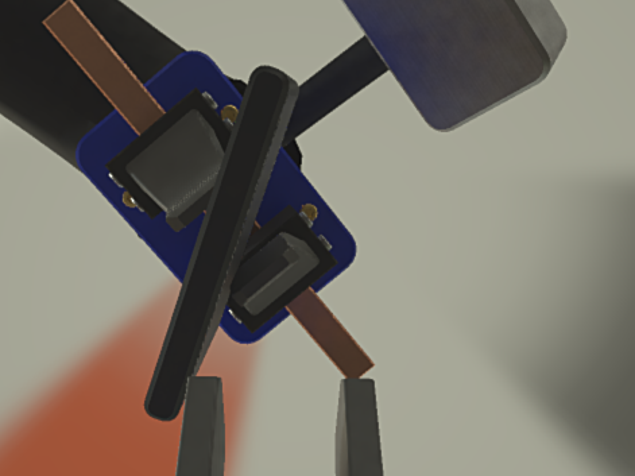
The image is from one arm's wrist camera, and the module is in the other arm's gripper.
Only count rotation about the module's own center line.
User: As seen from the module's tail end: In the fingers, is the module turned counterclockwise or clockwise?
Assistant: clockwise

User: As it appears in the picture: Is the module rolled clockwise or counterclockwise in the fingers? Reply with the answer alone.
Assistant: counterclockwise

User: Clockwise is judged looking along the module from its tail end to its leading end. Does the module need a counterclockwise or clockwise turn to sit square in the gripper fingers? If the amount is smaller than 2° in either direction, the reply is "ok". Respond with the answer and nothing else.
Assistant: counterclockwise
